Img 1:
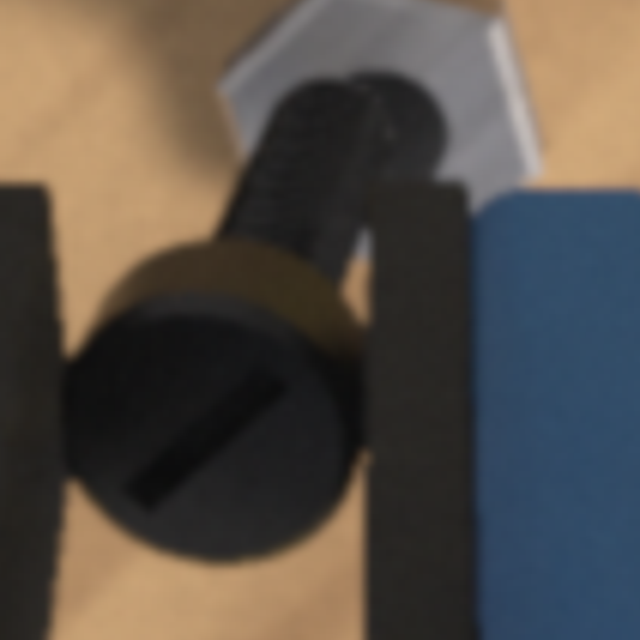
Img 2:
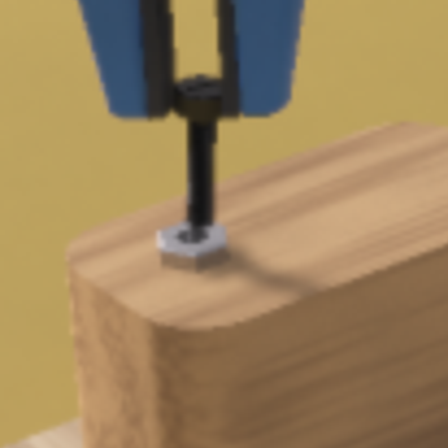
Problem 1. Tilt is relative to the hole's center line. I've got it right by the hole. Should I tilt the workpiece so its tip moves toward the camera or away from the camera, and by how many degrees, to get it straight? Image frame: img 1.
Tip away from the camera, 2°
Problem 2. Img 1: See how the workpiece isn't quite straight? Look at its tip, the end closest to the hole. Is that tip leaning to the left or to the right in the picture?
Right
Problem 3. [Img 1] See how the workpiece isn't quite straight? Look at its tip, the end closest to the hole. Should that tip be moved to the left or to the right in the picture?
Left
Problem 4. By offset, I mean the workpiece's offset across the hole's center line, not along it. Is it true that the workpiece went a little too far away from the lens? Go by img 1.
No
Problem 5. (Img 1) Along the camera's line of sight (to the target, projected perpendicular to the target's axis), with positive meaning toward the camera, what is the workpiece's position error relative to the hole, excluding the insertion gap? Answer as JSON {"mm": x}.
{"mm": 0.7}
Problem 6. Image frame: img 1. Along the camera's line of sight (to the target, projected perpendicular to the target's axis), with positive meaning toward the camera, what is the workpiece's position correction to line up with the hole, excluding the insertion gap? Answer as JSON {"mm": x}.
{"mm": -0.7}
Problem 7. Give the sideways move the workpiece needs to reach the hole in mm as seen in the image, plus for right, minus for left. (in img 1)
+1.5 mm
